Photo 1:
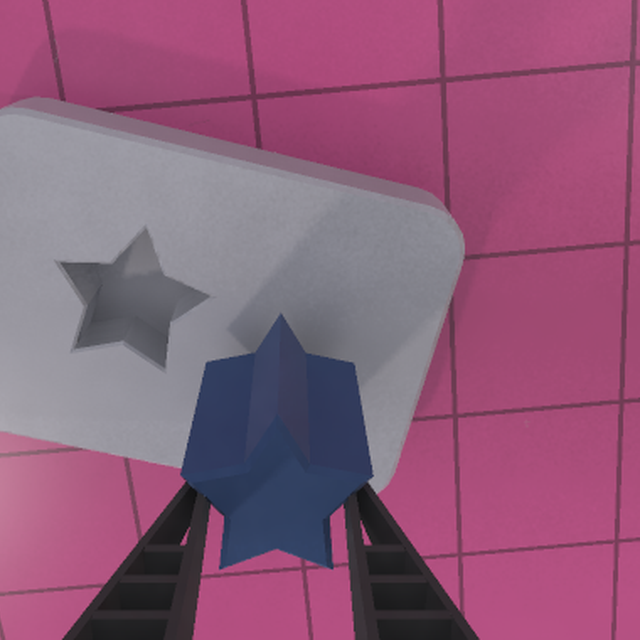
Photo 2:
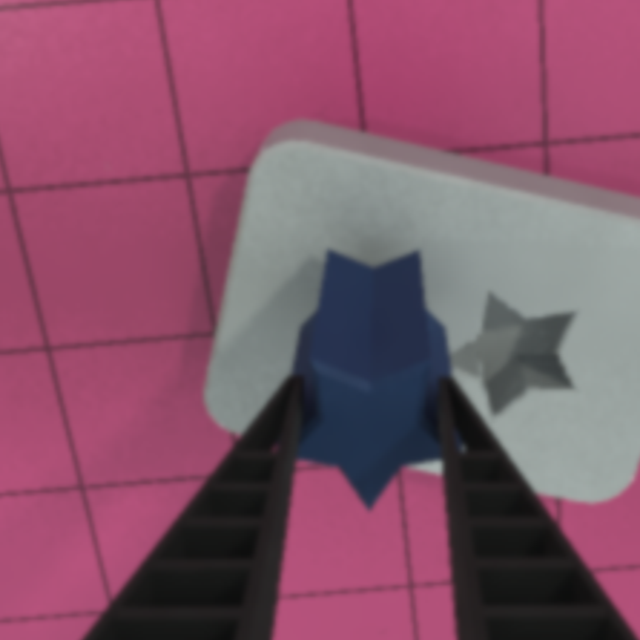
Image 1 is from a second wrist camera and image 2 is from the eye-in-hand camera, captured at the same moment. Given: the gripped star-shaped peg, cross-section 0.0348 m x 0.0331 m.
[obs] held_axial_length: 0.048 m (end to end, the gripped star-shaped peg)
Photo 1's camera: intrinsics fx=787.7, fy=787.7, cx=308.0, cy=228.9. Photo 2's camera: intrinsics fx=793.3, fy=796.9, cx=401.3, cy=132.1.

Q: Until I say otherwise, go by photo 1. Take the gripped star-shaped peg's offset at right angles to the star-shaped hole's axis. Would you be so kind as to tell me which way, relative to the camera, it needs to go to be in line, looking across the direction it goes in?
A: Toward the camera
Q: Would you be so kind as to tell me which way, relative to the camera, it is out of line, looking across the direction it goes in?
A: Away from the camera
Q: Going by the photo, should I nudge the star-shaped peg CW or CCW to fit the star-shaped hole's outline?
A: Nudge it 13° CW.
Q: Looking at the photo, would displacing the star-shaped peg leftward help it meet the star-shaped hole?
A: Yes
